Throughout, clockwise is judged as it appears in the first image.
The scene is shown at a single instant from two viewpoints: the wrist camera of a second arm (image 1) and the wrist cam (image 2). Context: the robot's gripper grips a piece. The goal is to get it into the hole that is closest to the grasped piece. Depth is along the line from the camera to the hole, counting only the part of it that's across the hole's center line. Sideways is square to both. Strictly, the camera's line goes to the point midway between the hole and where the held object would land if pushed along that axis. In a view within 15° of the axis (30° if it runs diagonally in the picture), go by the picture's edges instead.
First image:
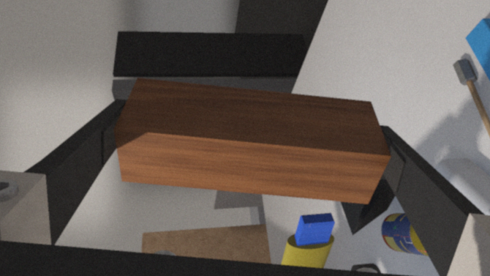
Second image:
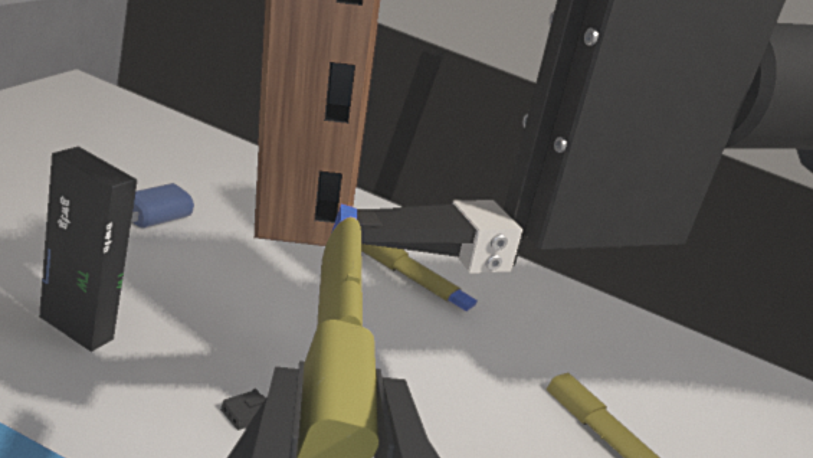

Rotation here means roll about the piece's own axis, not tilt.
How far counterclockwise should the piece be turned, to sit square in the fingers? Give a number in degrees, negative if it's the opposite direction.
-11
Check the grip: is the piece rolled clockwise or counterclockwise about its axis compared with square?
Counterclockwise
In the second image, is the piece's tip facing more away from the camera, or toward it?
Away
